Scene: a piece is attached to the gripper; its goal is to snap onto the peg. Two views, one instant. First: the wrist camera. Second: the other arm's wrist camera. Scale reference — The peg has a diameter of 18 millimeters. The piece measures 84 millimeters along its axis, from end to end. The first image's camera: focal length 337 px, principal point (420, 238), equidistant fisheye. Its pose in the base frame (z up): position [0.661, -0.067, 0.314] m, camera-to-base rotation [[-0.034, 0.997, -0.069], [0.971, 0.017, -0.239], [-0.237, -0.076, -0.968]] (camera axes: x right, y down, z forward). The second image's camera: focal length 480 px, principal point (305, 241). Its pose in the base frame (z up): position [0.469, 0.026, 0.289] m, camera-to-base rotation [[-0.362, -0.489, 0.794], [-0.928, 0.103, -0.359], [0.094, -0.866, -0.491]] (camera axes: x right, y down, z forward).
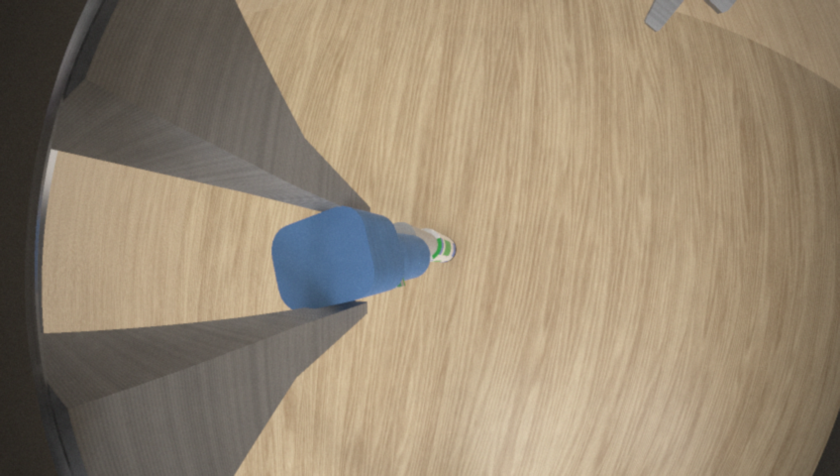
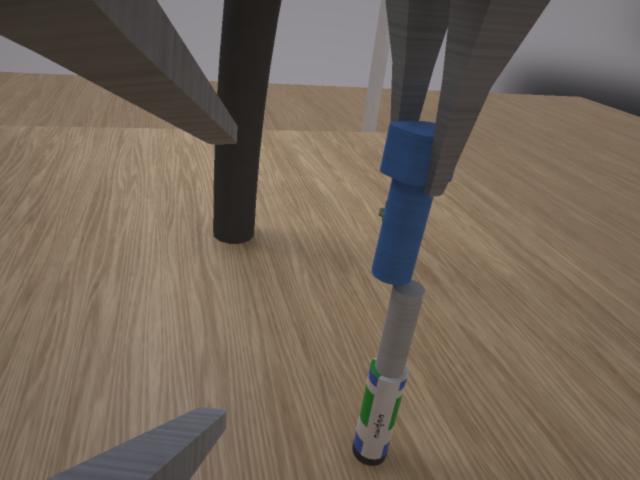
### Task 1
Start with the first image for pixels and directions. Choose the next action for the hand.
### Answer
Swing the piece's back end 2.8 deg toward the top of the picture and 3.1 deg nearer to the camera, pivoting on its leading end. Shift the piece 8.7 mm toward the top of the picture and 7.9 mm further from the camera. Then slide it straight on.
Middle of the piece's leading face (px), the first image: (409, 256)
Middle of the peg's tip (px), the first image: (400, 238)
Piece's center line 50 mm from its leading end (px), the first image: (367, 258)
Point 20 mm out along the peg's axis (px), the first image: (387, 235)
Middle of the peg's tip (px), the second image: (409, 287)
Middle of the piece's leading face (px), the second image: (391, 274)
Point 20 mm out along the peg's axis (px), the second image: (416, 257)
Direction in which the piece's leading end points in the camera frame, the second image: [-0.13, 0.89, 0.44]
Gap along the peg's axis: 3.2 mm
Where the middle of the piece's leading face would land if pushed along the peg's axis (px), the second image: (390, 279)
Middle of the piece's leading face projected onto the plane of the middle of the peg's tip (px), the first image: (411, 256)

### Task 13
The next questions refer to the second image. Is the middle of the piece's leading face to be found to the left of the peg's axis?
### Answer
Yes

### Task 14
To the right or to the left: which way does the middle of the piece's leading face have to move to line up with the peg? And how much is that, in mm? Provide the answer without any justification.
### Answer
Right, 11.2 mm
